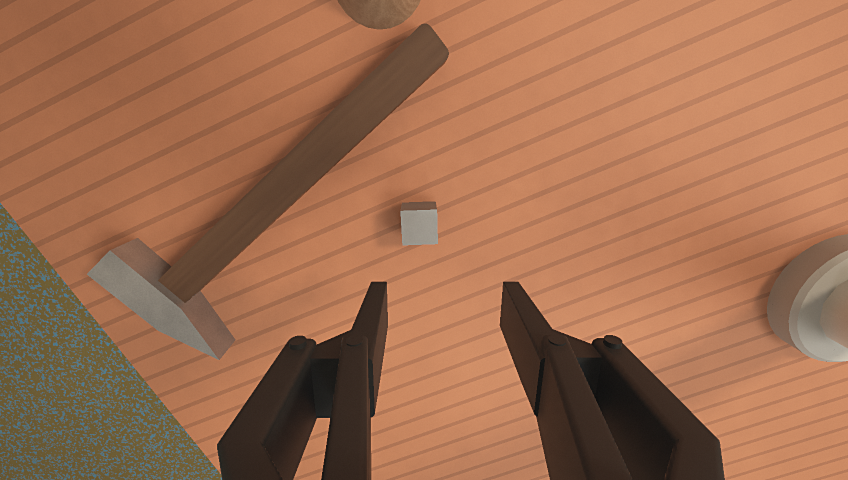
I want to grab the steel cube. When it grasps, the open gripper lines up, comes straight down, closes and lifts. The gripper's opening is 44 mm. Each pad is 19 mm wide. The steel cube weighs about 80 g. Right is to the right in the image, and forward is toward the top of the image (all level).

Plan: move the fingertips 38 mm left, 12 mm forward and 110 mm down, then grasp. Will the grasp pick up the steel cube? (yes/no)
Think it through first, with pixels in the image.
Open fingertips: (342, 206) and (410, 207)
Their height above the table: -1 mm
Way in: a finger hits the steel cube at (409, 231).
Answer: no
